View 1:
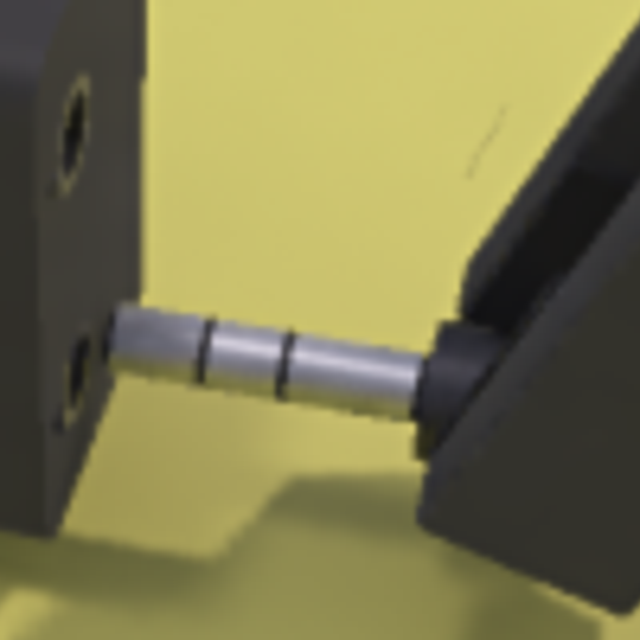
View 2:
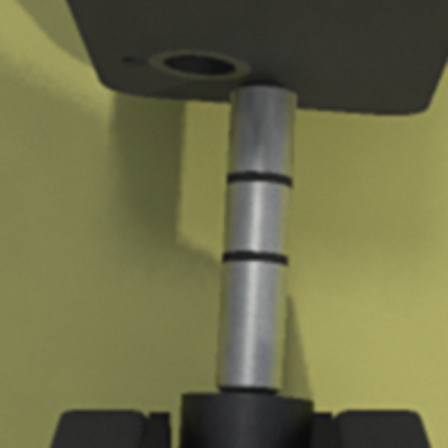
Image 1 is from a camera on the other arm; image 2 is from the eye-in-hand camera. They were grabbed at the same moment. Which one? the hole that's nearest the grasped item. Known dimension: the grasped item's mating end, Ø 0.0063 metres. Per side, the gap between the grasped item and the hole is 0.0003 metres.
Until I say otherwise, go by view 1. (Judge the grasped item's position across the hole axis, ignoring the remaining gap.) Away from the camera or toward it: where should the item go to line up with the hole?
Toward it
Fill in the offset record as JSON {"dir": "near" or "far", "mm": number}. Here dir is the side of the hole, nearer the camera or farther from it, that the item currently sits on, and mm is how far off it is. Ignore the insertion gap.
{"dir": "far", "mm": 5.3}
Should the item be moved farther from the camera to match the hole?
No
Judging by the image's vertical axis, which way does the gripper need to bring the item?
Down
